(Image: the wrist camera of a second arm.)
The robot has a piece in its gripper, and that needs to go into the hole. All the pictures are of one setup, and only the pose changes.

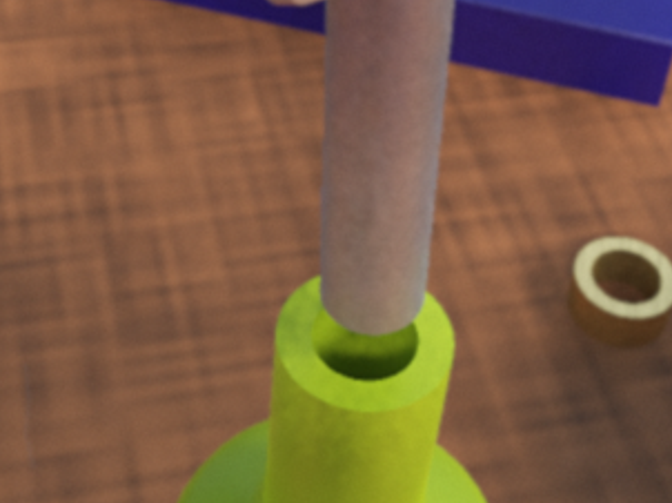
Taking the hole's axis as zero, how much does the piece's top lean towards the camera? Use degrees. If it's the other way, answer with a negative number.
1.8
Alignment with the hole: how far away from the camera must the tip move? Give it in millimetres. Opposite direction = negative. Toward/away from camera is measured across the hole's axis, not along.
-0.1
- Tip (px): (372, 291)
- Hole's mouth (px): (365, 336)
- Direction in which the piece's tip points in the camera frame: [-0.02, 0.75, 0.67]

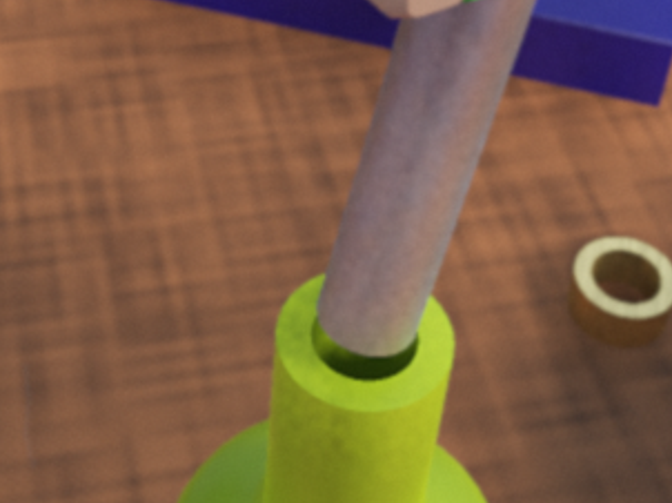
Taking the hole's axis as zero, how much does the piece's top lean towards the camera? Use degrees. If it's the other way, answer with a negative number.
-5.6
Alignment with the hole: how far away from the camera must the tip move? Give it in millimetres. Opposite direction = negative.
-0.1
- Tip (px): (367, 316)
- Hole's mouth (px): (365, 336)
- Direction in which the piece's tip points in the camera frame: [-0.21, 0.79, 0.57]

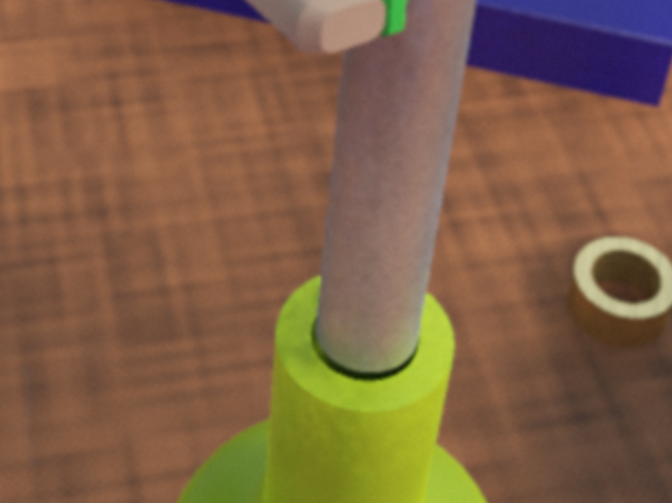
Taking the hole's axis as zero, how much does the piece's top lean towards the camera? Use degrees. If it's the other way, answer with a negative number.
-0.6
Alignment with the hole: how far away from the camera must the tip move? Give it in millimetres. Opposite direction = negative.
0.3
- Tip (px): (367, 330)
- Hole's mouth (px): (365, 336)
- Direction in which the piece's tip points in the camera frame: [-0.07, 0.77, 0.64]

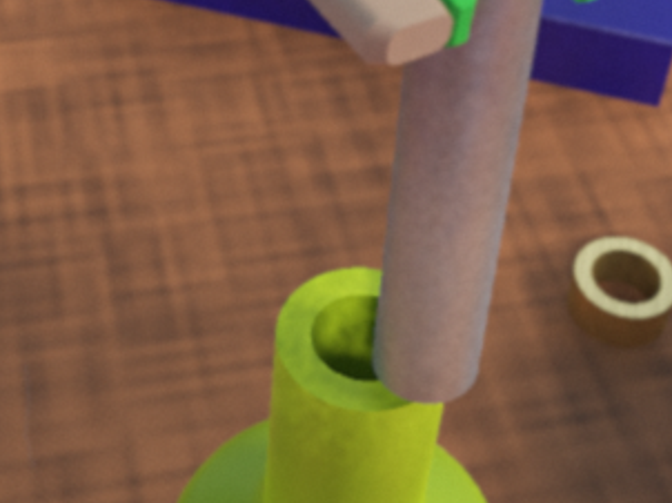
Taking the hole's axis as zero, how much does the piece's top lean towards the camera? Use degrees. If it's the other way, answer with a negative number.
-2.5
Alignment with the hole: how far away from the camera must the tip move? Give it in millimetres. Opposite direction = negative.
3.6
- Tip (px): (425, 361)
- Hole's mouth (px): (365, 336)
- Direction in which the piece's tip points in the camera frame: [-0.06, 0.79, 0.61]

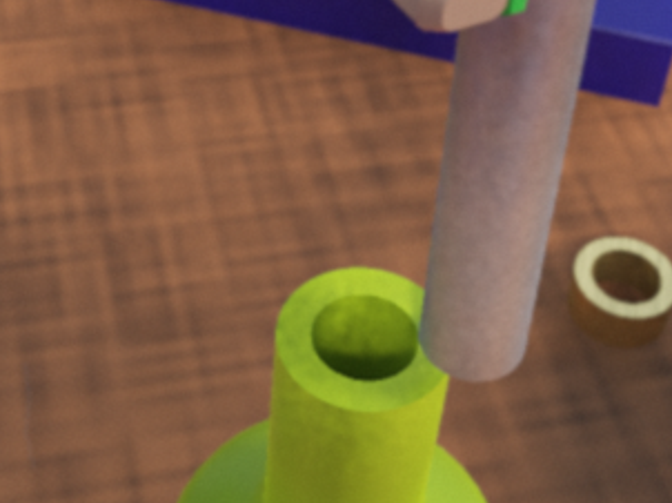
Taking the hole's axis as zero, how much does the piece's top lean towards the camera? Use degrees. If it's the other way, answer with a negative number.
-2.1
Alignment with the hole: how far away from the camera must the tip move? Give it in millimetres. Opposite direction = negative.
2.2
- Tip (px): (471, 338)
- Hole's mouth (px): (365, 336)
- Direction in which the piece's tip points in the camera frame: [-0.06, 0.79, 0.62]
